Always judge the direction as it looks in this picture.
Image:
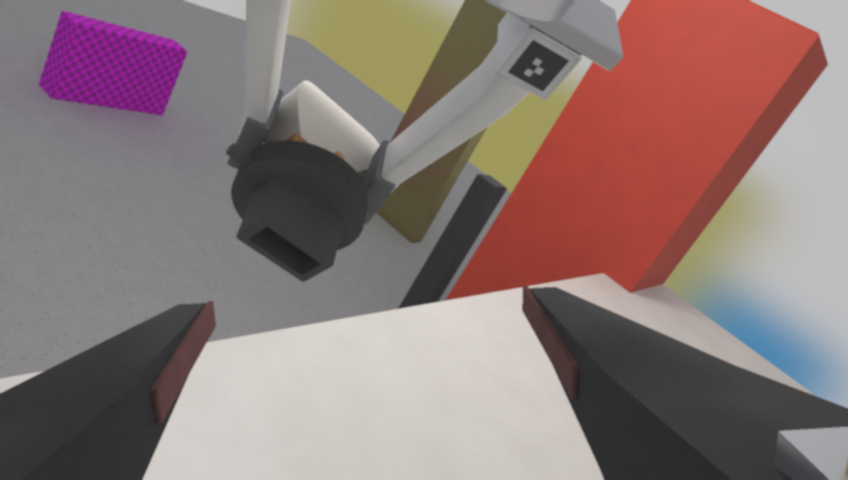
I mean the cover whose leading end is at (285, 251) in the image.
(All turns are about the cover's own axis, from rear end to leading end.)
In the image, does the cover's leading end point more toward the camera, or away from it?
toward

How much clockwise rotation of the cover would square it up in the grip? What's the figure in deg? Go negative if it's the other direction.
-19
